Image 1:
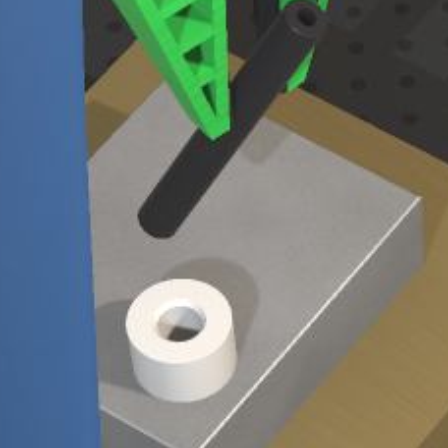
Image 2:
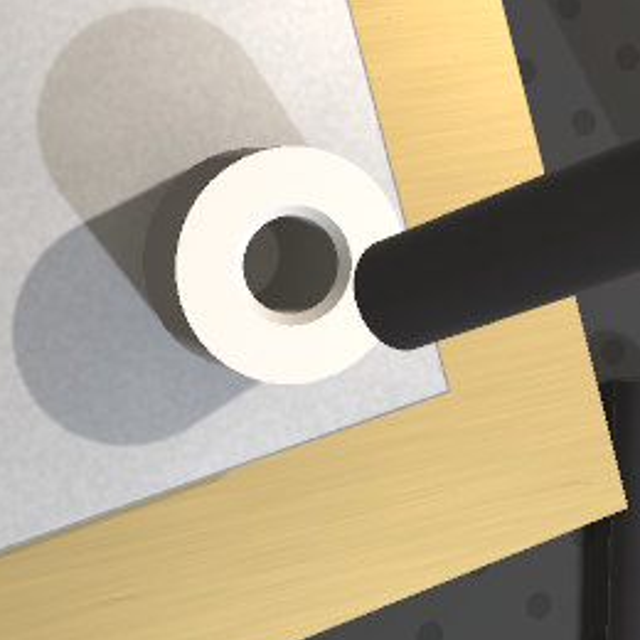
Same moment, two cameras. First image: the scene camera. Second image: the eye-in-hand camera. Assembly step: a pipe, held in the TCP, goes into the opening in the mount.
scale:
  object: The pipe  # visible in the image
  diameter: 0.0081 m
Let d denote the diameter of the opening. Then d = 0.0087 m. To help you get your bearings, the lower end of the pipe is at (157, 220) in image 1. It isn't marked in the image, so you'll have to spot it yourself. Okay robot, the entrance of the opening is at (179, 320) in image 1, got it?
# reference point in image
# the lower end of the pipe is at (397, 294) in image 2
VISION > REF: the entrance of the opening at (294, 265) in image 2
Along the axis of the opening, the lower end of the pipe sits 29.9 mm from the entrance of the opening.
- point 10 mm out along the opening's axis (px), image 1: (174, 289)
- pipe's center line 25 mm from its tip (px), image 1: (208, 150)
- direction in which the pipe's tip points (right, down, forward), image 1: [-0.42, 0.41, 0.81]
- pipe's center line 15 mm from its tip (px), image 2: (546, 239)
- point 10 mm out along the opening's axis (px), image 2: (330, 271)
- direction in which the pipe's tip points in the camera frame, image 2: [-0.70, 0.29, 0.65]
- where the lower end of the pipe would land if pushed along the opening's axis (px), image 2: (277, 272)
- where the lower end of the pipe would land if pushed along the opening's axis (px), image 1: (171, 317)
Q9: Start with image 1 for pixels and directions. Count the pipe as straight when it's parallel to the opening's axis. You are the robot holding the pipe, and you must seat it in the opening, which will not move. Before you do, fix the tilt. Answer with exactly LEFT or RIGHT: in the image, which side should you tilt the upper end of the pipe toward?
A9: LEFT
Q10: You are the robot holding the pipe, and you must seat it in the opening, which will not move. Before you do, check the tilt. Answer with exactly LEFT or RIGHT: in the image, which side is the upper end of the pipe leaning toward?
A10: RIGHT
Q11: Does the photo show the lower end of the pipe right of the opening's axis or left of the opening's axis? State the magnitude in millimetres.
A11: 1.3 mm left
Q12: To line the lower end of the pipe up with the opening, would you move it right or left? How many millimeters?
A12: 1.3 mm right
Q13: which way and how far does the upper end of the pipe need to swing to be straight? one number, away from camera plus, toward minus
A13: +10.2°
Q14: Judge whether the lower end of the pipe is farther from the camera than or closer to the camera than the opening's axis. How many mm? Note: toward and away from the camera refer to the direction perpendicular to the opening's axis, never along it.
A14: 1.0 mm farther
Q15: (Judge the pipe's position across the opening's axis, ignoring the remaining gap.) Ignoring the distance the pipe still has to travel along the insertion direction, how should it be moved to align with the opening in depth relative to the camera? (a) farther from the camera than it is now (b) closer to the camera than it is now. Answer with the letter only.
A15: b
